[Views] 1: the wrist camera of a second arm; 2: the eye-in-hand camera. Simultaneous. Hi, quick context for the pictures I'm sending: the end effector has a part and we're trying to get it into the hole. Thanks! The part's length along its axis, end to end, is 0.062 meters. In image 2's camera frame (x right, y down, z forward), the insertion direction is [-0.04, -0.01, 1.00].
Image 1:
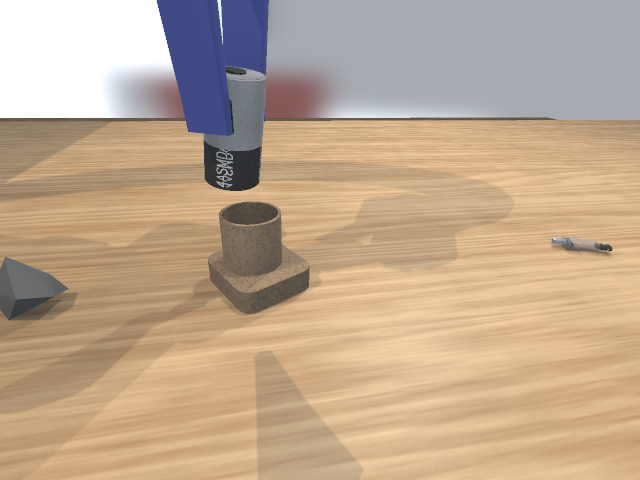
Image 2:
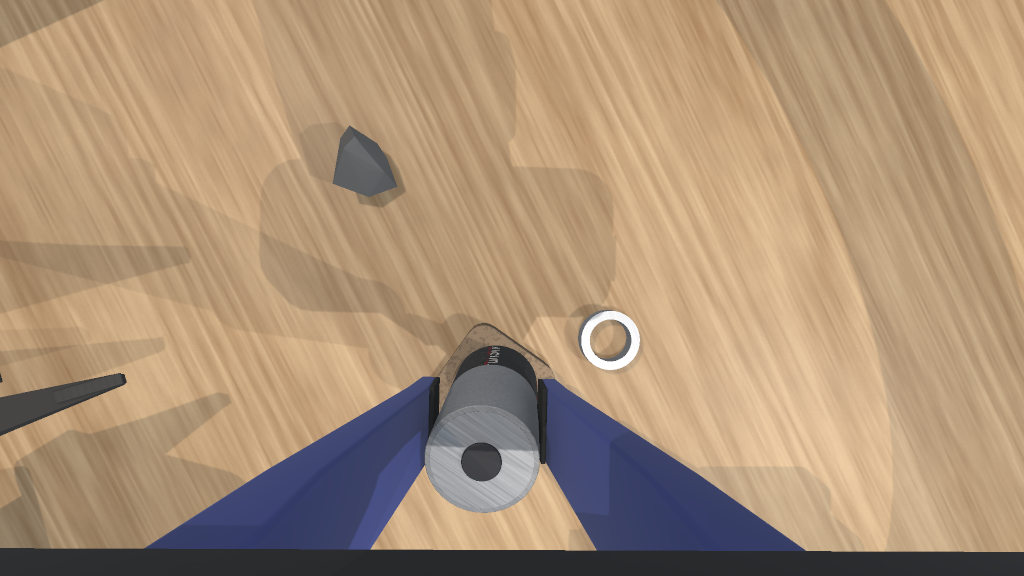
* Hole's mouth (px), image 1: (250, 212)
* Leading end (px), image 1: (232, 178)
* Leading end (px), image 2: (496, 384)

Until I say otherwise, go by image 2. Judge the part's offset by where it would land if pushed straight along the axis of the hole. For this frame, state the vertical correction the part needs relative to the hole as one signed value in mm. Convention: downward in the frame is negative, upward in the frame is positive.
-12 mm

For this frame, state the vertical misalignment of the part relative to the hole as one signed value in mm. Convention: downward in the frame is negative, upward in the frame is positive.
+12 mm
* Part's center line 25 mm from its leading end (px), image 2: (491, 409)
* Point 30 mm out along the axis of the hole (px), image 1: (247, 166)
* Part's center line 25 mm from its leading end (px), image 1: (233, 139)
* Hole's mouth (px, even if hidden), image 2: (489, 401)

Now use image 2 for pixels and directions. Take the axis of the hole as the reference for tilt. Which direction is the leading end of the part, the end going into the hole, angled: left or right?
right
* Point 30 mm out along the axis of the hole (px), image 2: (489, 420)

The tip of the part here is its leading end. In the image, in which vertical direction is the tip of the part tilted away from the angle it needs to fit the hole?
Up
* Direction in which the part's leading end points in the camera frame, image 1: [-0.16, 0.81, 0.56]
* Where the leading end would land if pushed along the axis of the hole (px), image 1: (235, 208)
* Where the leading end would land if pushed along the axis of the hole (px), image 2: (495, 374)

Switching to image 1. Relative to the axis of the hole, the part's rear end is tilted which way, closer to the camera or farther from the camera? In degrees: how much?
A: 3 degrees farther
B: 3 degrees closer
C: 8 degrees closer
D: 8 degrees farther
C

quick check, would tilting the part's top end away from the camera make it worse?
no

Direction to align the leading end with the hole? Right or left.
Right
